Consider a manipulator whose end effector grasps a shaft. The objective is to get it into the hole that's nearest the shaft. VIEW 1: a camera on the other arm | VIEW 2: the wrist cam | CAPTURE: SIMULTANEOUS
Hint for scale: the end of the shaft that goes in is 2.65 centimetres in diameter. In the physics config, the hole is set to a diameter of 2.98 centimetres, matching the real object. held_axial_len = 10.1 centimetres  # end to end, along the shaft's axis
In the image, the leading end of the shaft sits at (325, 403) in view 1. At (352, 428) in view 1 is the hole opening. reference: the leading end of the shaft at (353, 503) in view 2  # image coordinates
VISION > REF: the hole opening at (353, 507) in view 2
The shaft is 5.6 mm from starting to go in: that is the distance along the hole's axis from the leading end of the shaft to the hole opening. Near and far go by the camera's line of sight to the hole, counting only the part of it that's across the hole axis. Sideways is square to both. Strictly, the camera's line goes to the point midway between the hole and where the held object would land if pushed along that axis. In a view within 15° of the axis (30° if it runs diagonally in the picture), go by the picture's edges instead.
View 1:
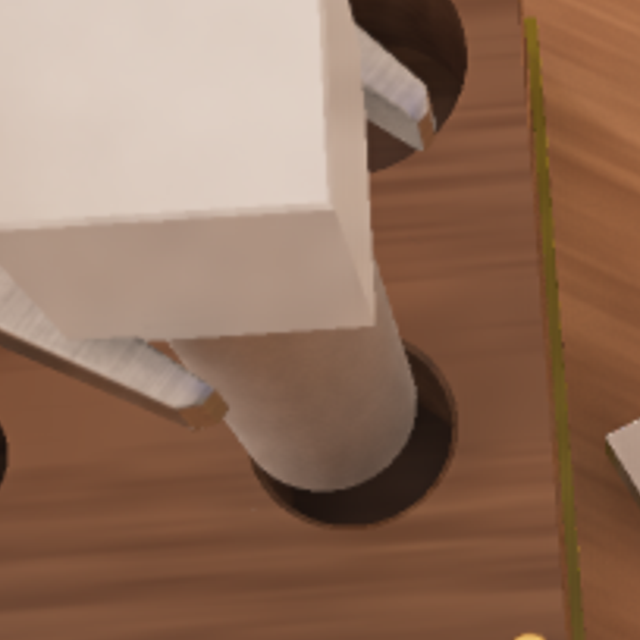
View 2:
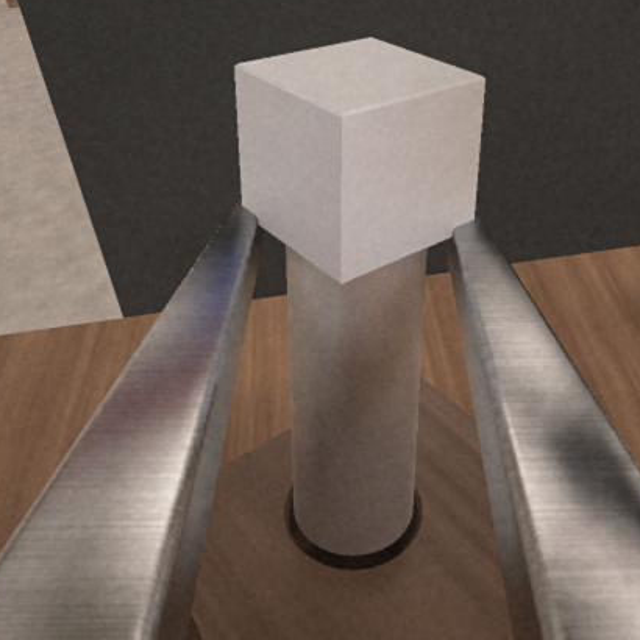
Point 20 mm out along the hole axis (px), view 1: (329, 384)
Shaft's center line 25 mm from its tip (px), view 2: (354, 416)
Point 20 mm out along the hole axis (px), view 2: (354, 443)
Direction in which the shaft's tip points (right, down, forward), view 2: [-0.03, 0.91, 0.41]
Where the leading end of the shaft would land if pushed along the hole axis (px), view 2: (353, 521)
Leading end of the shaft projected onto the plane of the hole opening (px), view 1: (332, 415)
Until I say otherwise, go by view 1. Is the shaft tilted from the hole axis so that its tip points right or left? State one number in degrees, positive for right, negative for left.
-1
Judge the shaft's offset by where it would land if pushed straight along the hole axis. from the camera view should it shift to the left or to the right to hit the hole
to the right
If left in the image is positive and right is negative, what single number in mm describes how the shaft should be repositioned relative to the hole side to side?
-2 mm
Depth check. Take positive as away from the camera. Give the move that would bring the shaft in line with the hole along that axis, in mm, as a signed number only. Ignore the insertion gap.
-3
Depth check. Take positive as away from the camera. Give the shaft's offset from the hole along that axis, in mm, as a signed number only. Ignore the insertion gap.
+3
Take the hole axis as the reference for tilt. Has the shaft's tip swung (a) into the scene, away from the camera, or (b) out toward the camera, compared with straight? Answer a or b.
a
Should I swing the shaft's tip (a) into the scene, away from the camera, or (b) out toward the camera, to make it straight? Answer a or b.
b
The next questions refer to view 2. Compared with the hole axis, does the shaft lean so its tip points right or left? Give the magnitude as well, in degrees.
0 deg
